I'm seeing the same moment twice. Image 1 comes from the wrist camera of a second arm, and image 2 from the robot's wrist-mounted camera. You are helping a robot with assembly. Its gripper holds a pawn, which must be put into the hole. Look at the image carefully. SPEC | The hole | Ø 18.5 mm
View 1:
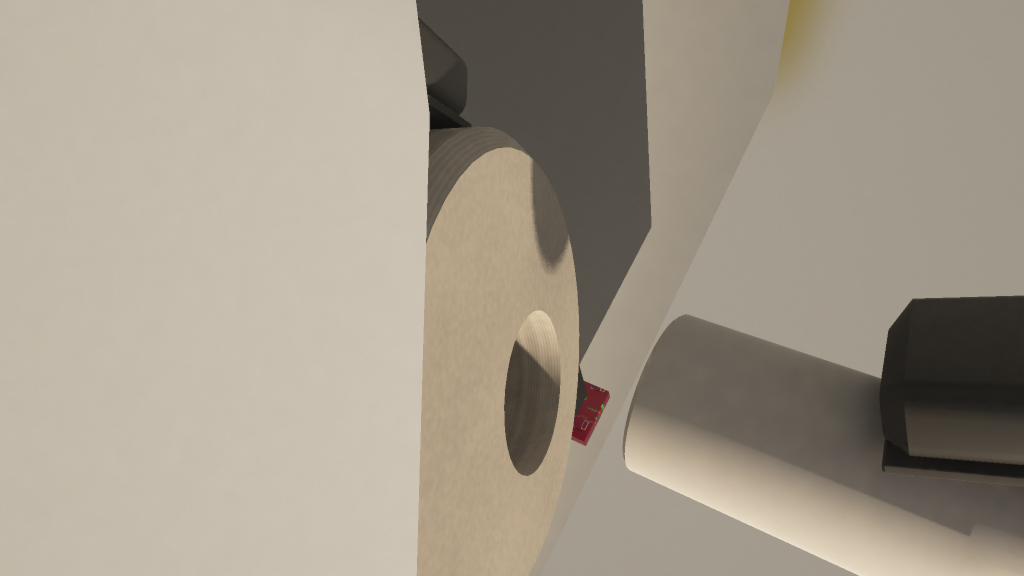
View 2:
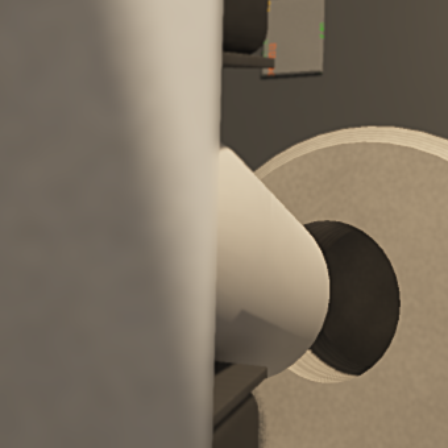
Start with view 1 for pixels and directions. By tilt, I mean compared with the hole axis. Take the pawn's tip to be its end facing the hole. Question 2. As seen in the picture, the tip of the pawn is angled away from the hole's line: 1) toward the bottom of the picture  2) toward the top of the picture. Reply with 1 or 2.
2
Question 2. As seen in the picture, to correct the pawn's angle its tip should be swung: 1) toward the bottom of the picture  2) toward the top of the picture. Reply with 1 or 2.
1
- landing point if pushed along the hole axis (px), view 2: (298, 288)
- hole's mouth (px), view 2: (325, 300)
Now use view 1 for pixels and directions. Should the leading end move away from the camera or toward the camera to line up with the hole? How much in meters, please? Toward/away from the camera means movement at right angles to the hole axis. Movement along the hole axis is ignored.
toward, 0.004 m
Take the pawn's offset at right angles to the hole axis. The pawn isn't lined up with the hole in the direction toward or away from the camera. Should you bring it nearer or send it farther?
Nearer
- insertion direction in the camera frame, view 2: [0.41, 0.19, 0.89]
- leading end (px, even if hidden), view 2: (245, 291)
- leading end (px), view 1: (656, 390)
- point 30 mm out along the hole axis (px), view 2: (188, 314)
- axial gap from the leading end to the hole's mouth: 0.013 m
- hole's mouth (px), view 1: (535, 391)
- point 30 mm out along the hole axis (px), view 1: (826, 419)
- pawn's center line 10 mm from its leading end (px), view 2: (220, 277)
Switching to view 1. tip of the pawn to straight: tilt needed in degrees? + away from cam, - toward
-4°
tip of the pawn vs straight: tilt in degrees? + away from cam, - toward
+4°
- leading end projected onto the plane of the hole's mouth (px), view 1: (546, 380)
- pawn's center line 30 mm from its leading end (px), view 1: (964, 511)
